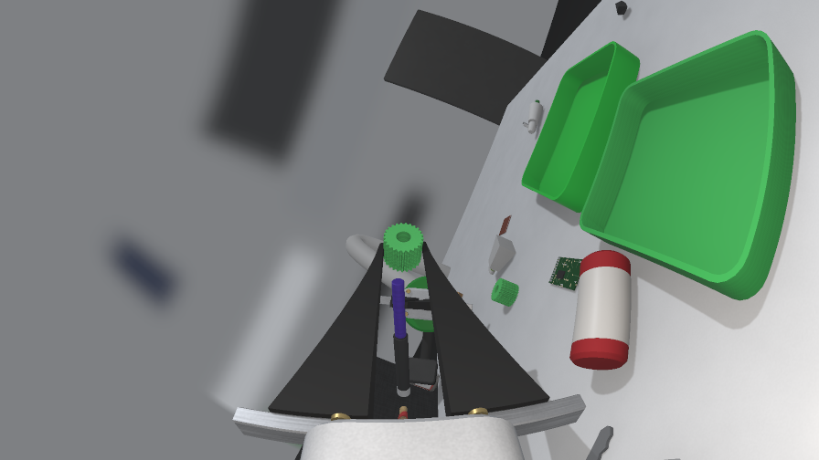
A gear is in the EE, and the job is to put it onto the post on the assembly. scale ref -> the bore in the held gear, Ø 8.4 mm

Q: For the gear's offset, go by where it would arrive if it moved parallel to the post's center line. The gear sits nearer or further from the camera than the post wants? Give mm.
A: Further, 2.1 mm.
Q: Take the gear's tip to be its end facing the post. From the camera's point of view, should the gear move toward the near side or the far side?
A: Toward the near side.
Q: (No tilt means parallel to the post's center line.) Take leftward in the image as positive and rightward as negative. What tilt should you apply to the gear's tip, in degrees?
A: -3°
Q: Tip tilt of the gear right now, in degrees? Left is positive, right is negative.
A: +3°
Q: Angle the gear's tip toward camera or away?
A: toward
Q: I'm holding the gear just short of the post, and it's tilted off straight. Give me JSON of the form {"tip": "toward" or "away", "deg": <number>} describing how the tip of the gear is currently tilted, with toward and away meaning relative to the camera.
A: {"tip": "away", "deg": 24}
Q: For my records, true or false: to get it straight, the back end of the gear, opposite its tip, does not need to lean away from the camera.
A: False
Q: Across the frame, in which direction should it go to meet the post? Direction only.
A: left
